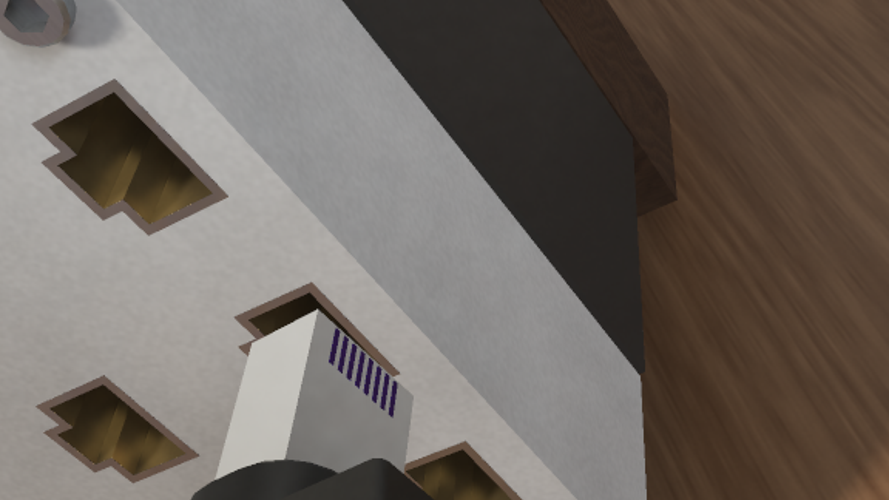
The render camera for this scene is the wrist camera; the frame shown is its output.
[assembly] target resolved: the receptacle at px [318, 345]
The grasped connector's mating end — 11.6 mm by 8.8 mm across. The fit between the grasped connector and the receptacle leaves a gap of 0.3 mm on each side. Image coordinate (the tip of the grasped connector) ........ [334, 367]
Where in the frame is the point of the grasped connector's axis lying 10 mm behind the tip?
[314, 470]
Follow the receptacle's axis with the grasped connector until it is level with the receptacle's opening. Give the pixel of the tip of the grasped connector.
[361, 235]
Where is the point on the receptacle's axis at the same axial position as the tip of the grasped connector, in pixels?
[289, 479]
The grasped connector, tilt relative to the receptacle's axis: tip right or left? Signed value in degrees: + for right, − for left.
0
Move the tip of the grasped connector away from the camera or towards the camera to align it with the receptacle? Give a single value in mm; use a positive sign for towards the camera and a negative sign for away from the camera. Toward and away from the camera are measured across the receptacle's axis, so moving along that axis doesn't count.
-15
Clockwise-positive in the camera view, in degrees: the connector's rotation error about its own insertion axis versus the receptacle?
-4°
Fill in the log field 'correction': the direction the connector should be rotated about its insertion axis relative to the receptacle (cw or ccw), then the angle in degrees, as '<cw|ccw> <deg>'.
cw 4
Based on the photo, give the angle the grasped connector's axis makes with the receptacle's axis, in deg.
0°
